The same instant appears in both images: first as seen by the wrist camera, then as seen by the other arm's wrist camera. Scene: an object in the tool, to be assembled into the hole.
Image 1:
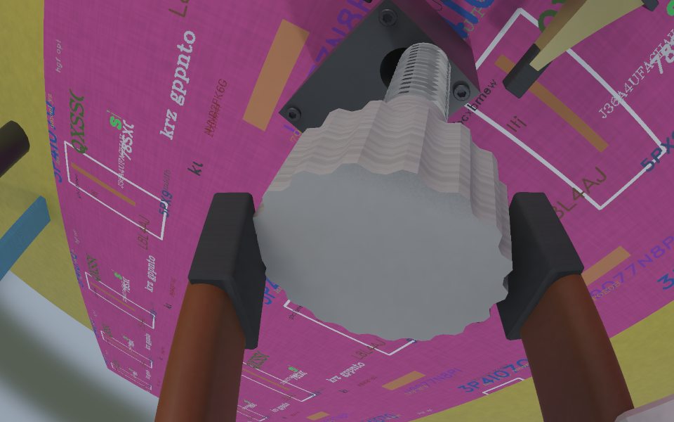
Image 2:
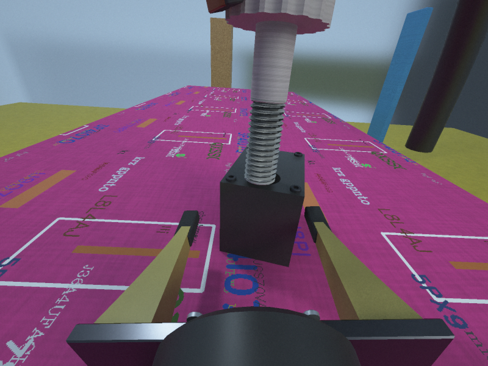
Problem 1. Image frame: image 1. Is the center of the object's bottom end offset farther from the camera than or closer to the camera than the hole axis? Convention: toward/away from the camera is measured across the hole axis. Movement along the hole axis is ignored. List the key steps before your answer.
Image 1: tip at (425, 65), hole at (406, 72)
Image 2: tip at (259, 178), hole at (265, 176)
Let g be the gap along the axis, d the offset away from image 1's camera, and s the offset to the right in image 1
s ≈ 6.6 mm
In image 1 it looks -4.5 mm out along the axis: 0.37 g + 0.93 d - 0.05 s = -4.5
In image 2 it looks -1.4 mm out along the axis: 0.89 g + 0.39 d - 0.22 s = -1.4
Solving: g = 2.5 mm, d = -5.5 mm
=> Closer

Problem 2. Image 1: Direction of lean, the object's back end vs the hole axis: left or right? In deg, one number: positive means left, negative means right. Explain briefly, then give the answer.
Tip at (425, 65)
50 mm back along its center line: (410, 131)
If it were straight, that would be at (415, 128)
The difference has a component of 4.0 px left
At about 3.69 px/mm, that's 4.0 / 3.69 = 1.1 mm
Its back end leans asin(1.1 / 50) = 1° that way, so its tip points right
=> 1

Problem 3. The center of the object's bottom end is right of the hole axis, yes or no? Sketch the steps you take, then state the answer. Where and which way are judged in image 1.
Tip at (425, 65), hole at (406, 72)
Gap along the axis ≈ 2.4 mm
Pushed straight in, it lands at (425, 63)
Its miss has a component of 17.1 px right
Scale that way ≈ 2.57 px/mm
Offset = 17.1 / 2.57 = 6.7 mm
=> Yes

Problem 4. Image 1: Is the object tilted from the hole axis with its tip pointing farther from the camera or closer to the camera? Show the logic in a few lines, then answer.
If it were straight, the object would be seen about 20° from end-on
It's seen about 22° from end-on
Its back end leans 22 - 20 = 2° farther from the camera, so its tip points closer to the camera
=> Closer

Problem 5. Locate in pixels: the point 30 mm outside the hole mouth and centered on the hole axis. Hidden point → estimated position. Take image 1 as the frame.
(397, 104)

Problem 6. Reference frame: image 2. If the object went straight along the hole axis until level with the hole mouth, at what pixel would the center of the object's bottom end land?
(259, 181)
